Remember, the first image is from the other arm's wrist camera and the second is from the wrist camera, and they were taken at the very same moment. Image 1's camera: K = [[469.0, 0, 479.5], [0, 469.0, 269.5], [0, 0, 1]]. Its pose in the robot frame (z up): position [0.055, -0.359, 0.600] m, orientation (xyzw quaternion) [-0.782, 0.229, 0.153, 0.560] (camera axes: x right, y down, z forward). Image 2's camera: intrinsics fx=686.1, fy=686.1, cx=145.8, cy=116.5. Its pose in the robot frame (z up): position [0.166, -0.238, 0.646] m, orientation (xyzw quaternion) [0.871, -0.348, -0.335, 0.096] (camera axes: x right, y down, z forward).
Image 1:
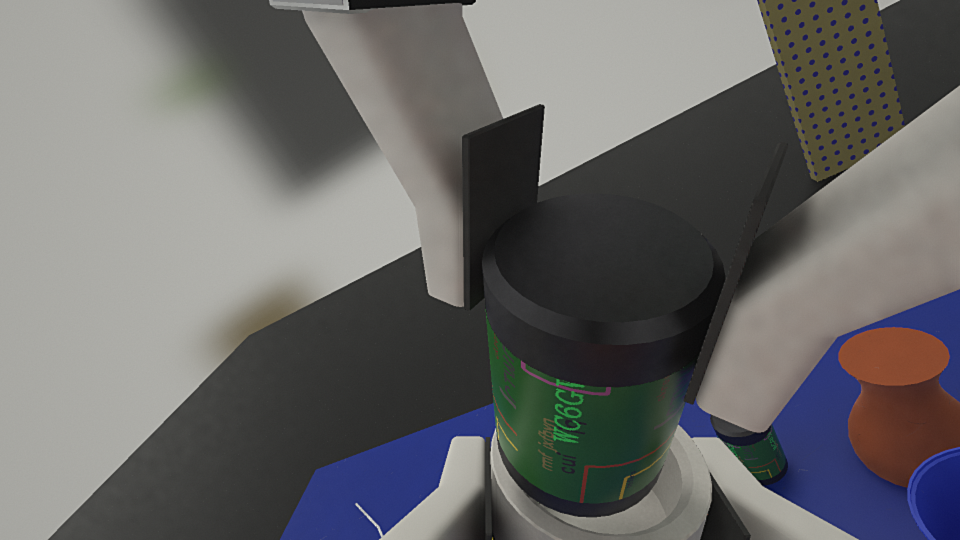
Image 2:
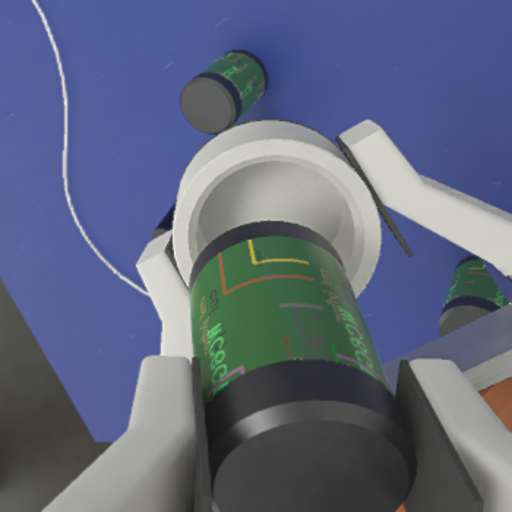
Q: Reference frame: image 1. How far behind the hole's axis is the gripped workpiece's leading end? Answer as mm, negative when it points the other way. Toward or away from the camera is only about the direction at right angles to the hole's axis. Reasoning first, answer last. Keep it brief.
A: Image 1: leading end at (577, 437), hole at (596, 452)
Image 2: leading end at (265, 279), hole at (275, 239)
Let g be the gap along the axis, d the offset away from image 1's camera, and s the offset to the right in image 1
s ≈ -4.6 mm
In image 1 it looks 2.2 mm out along the axis: 0.71 g + 0.7 d + 0.02 s = 2.2
In image 2 it looks 8.5 mm out along the axis: 0.38 g - 0.92 d - 0.03 s = 8.5
Solving: g = 8.7 mm, d = -5.5 mm
Answer: -5.5

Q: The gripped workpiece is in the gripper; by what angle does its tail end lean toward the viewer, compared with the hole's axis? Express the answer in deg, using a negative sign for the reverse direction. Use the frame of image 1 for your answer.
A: 15
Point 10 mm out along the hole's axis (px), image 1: (600, 420)
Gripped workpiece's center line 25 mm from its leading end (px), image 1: (585, 365)
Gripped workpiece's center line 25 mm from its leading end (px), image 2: (282, 359)
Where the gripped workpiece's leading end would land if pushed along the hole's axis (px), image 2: (262, 263)
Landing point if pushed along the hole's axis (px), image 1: (574, 465)

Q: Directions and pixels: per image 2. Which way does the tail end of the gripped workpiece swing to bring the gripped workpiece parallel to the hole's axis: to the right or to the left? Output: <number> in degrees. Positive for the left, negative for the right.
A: 1
